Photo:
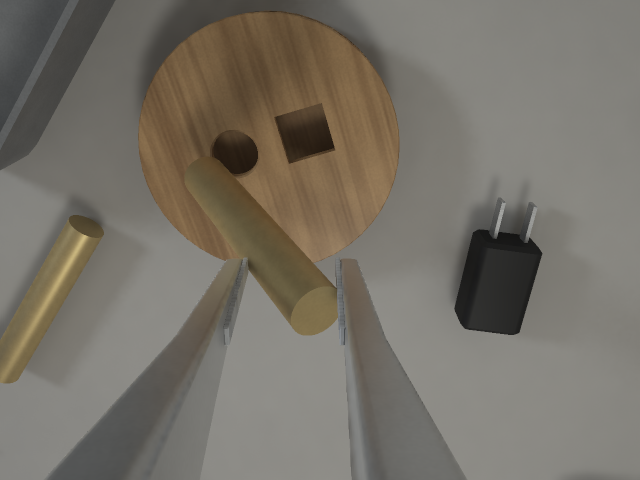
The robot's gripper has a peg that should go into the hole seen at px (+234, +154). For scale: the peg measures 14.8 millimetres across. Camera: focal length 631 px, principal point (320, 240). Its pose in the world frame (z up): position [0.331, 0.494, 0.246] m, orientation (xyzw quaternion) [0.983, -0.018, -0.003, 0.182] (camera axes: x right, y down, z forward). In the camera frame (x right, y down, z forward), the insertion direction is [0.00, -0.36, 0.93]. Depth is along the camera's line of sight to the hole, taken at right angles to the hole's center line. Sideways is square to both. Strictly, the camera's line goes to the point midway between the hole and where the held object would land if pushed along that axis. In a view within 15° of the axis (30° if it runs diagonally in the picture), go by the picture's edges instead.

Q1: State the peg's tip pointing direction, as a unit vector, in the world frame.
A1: [-0.47, 0.20, -0.86]

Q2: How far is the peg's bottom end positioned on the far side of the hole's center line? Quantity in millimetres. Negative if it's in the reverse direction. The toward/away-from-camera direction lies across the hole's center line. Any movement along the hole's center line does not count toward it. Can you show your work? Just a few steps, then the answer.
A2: Tip at (205, 176), hole at (234, 154)
Gap along the axis ≈ 15.5 mm
Pushed straight in, it lands at (212, 165)
Its miss has a component of 21.0 px farther from the camera
Scale that way ≈ 2.63 px/mm
Offset = 21.0 / 2.63 = 8.0 mm
=> 8.0

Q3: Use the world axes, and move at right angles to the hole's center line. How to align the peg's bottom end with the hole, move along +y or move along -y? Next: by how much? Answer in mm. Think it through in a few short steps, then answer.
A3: Move right ≈ 4.9 mm, along [0.82, -0.57, 0.00]
Move farther from the camera ≈ -8.0 mm, along [-0.57, -0.82, 0.00]
y: 4.9 × -0.57 + -8.0 × -0.82 = 3.8 mm
=> +y, 3.8 mm

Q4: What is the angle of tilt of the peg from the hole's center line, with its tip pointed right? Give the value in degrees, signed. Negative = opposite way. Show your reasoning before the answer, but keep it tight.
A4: Tip at (205, 176)
50 mm back along its center line: (264, 248)
If it were straight, that would be at (173, 225)
The difference has a component of 90.7 px right
At about 3.63 px/mm, that's 90.7 / 3.63 = 25.0 mm
Its rear end leans asin(25.0 / 50) = 30° that way, so its tip points left
=> -30

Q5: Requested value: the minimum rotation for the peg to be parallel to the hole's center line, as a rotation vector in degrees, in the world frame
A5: [-12, -28, 0]

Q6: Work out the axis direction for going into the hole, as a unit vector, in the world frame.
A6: [0.00, 0.00, -1.00]

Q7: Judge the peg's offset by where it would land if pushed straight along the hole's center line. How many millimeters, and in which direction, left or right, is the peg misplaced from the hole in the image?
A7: 4.9 mm, left

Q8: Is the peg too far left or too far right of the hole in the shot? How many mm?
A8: Left, 4.9 mm

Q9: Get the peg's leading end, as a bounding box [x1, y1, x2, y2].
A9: [184, 156, 225, 195]

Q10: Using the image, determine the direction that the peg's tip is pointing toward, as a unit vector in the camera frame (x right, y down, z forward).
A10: [-0.47, -0.48, 0.74]
